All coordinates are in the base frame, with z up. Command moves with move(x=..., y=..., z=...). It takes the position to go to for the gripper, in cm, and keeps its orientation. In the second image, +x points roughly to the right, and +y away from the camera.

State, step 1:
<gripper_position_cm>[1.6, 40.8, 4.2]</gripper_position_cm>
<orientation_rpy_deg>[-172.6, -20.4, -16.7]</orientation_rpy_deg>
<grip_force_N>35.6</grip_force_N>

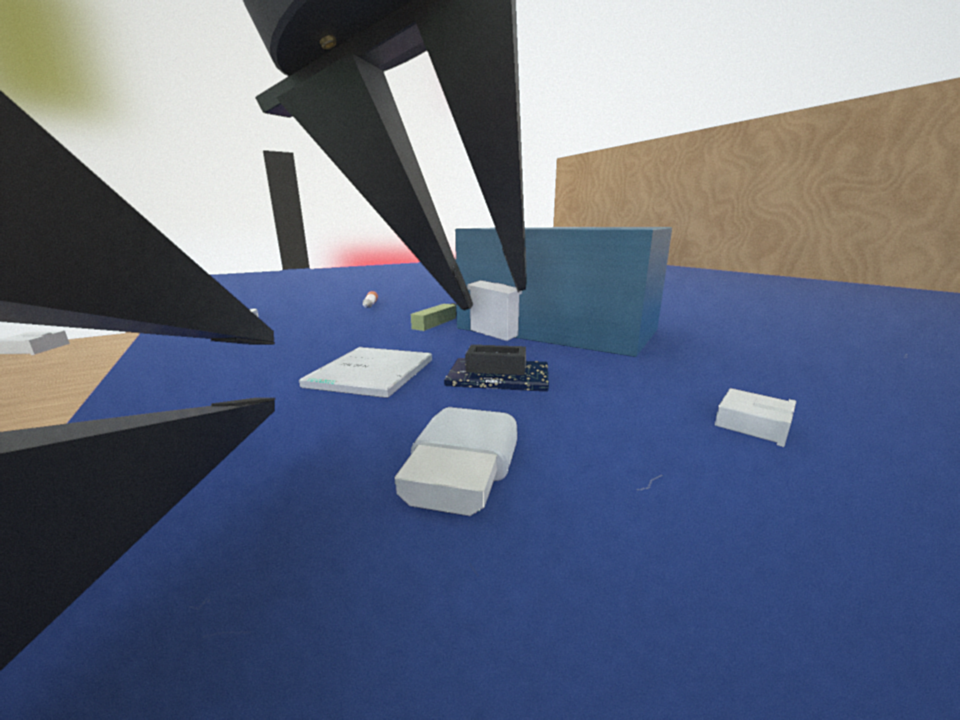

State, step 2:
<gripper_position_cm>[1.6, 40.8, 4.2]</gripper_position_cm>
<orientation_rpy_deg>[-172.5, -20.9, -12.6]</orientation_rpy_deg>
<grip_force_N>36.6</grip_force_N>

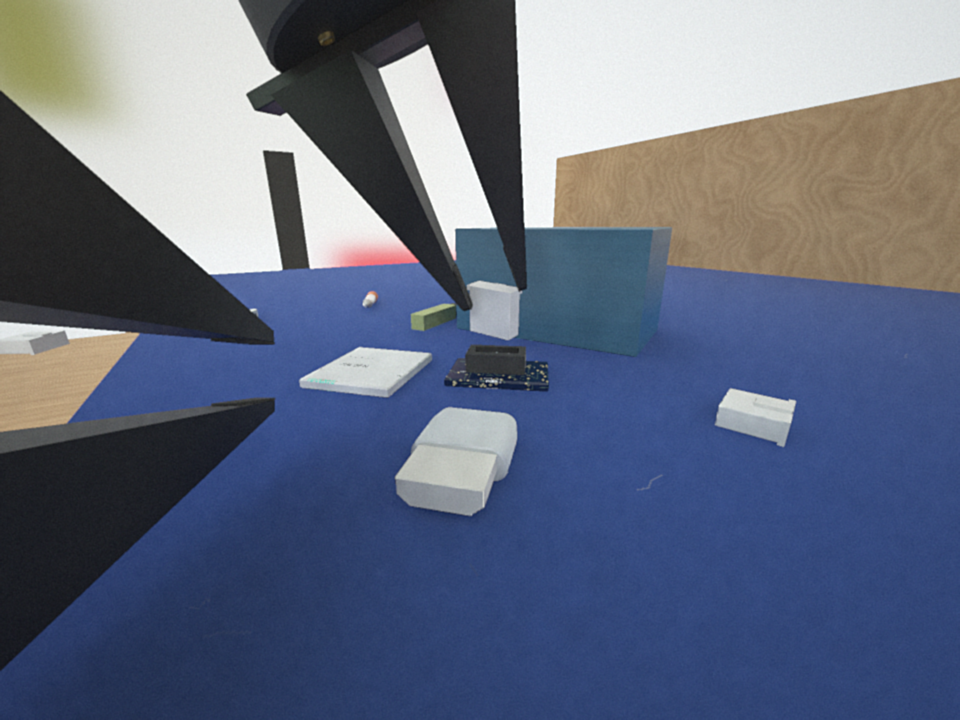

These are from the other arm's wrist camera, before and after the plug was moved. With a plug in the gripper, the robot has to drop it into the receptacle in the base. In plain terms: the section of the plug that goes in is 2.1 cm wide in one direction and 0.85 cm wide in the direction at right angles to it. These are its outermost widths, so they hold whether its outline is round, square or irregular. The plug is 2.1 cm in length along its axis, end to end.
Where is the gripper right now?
[1.6, 40.8, 4.2]

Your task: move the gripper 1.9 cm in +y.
move(x=1.6, y=42.7, z=4.2)
